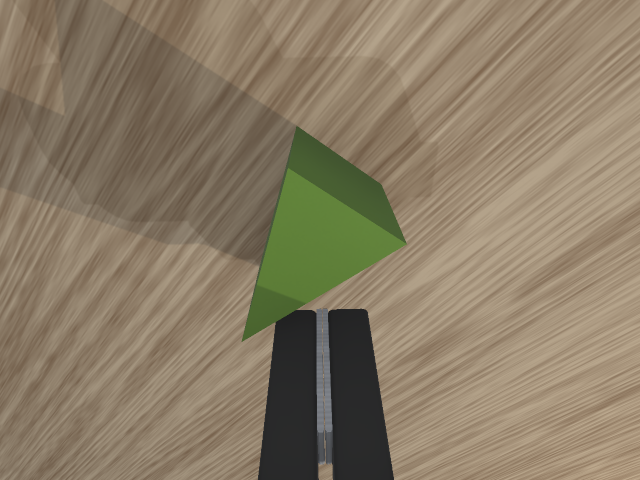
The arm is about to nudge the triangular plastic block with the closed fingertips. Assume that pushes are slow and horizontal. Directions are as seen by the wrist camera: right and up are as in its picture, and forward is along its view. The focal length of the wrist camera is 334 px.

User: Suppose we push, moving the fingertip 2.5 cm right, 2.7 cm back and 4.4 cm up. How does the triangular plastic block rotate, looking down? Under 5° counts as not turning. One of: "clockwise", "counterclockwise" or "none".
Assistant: counterclockwise

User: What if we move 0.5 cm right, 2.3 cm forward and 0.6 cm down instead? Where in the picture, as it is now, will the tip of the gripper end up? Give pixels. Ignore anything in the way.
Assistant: (333, 328)

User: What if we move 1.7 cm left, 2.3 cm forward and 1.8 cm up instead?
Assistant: (281, 272)

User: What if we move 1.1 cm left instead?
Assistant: (291, 328)

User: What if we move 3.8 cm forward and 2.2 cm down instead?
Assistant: (321, 353)

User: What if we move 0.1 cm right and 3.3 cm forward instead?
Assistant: (324, 309)
